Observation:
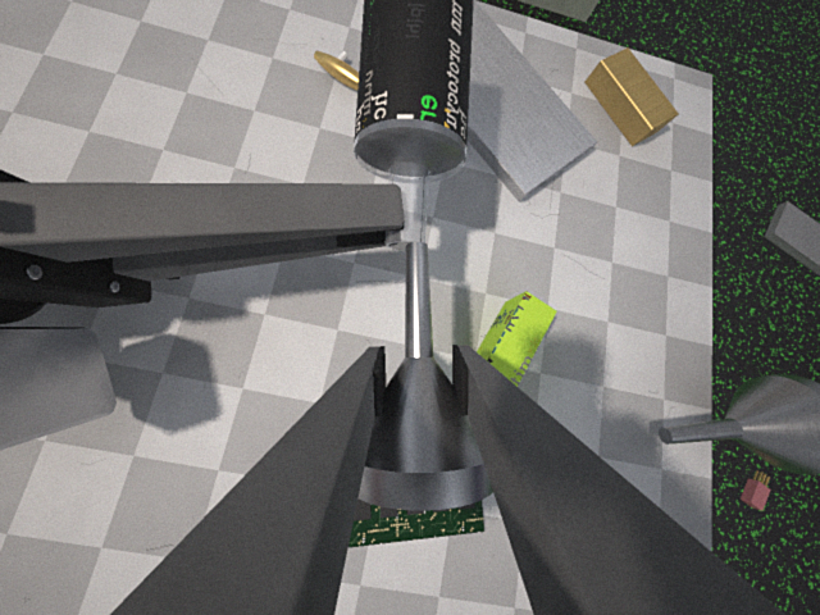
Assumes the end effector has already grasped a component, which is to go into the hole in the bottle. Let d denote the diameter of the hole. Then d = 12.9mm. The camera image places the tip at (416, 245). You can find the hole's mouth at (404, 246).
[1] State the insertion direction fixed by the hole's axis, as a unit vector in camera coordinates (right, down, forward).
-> [0.06, -1.00, 0.07]

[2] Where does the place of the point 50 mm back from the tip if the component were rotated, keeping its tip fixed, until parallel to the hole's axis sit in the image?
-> (409, 376)

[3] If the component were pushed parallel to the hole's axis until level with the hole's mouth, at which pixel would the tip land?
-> (416, 244)

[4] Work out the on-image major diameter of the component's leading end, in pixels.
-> 22 px

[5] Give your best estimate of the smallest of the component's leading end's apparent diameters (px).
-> 7 px

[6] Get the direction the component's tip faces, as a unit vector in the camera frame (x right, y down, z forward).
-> [-0.02, -0.99, 0.13]

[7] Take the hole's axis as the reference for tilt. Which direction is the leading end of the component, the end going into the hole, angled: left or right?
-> left

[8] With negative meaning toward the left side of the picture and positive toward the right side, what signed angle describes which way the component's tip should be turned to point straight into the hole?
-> +4°

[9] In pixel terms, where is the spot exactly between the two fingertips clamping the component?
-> (418, 364)

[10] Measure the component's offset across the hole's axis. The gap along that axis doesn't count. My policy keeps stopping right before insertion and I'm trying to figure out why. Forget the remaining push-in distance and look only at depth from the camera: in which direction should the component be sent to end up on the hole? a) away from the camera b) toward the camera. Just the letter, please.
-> a

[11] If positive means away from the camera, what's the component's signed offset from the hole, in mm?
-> -5.0 mm

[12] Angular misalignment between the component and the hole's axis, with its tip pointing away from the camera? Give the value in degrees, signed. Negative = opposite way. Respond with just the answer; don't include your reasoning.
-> 4

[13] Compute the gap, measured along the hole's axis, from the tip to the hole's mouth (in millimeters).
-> 0.6 mm

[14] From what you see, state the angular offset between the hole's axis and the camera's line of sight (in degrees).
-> 76°
